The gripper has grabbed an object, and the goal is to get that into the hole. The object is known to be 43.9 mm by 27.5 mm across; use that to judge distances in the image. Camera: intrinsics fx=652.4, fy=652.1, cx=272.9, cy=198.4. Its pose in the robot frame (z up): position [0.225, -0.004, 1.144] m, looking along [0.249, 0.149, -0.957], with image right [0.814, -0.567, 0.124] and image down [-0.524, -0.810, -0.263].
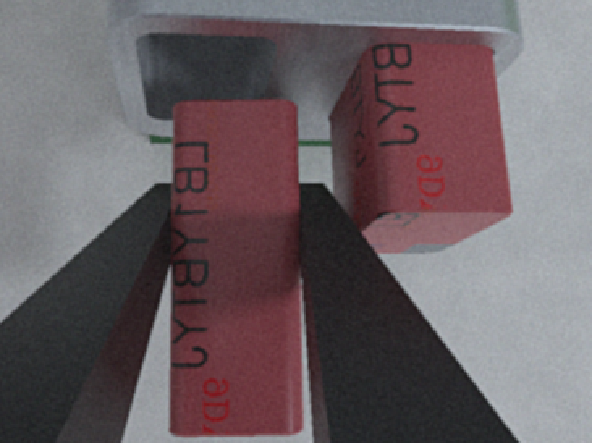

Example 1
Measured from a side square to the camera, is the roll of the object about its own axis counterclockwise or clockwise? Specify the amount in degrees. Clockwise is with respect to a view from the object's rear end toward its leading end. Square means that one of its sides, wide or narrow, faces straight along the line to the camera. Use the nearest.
counterclockwise, 3 deg

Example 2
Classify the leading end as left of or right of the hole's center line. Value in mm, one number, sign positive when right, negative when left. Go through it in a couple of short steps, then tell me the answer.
Leading end at (239, 127), hole at (205, 84)
Gap along the axis ≈ 4.3 mm
Pushed straight in, it lands at (239, 110)
Its miss has a component of 33.6 px right
Scale that way ≈ 4.22 px/mm
Offset = 33.6 / 4.22 = 8.0 mm
So: 8.0

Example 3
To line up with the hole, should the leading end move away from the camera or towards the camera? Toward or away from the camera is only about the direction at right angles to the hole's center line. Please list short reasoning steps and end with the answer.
Leading end at (239, 127), hole at (205, 84)
Gap along the axis ≈ 4.3 mm
Pushed straight in, it lands at (239, 110)
Its miss has a component of 26.4 px away from the camera
Scale that way ≈ 1.73 px/mm
Offset = 26.4 / 1.73 = 15.3 mm
So: towards

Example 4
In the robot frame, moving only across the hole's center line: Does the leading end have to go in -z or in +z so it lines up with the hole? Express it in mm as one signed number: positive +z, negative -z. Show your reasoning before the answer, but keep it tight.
Move right ≈ -8.0 mm, along [0.83, -0.55, 0.05]
Move away from the camera ≈ -15.3 mm, along [0.04, -0.03, -1.00]
z: -8.0 × 0.05 + -15.3 × -1.0 = 14.9 mm
So: 14.9

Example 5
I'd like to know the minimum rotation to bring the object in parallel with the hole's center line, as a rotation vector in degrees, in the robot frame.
[-4, 3, 0]

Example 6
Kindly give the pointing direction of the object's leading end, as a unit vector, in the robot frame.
[0.55, 0.83, 0.09]

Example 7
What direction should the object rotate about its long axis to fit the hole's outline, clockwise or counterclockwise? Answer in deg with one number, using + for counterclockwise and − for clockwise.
-7

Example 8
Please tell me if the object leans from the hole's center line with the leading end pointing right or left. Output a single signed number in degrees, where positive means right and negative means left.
0

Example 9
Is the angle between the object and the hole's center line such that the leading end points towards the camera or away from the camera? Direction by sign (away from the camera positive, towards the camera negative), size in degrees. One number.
-5

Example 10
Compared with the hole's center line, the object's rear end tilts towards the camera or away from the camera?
away
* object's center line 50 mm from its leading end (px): (240, 333)
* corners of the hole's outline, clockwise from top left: (133, 31), (280, 37), (257, 122), (147, 120)
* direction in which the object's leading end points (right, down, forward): [-0.01, -0.98, 0.17]
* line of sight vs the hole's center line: 65 deg
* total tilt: 5 deg
